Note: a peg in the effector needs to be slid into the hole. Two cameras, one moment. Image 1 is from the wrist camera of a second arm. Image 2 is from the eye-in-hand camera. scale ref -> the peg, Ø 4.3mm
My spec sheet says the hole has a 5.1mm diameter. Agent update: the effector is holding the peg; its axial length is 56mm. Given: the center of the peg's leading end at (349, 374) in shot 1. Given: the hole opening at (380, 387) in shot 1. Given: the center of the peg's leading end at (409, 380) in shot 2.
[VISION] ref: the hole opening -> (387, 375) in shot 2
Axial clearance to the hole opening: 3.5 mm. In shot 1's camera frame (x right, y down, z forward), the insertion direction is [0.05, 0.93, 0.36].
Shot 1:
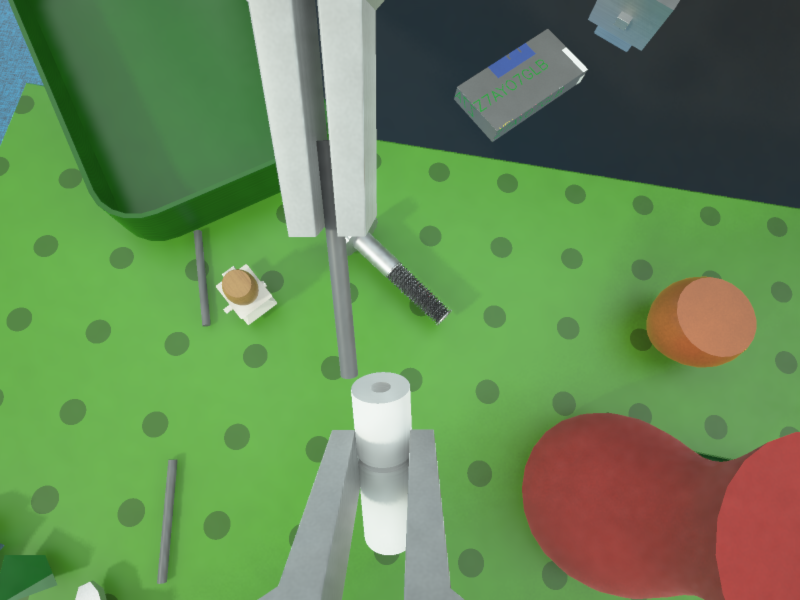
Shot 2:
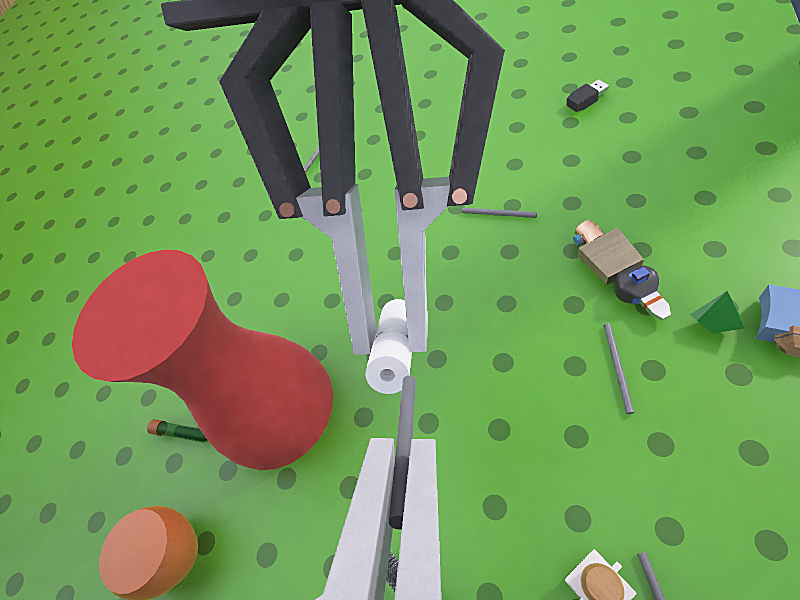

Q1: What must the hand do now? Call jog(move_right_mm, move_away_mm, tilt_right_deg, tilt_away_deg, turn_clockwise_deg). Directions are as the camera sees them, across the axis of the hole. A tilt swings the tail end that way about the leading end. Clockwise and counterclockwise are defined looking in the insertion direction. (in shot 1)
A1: jog(7.5, -1.4, 0, -2, 0)
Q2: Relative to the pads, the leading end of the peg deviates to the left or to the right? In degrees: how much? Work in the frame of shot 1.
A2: Right, 1 deg
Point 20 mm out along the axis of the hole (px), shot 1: (375, 313)
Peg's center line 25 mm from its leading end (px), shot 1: (340, 279)
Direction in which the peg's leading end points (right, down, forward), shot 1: [0.06, 0.94, 0.33]
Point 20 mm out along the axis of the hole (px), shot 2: (380, 411)
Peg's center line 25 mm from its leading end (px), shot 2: (405, 431)
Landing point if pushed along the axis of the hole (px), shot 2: (409, 375)
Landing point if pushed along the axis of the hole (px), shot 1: (350, 386)
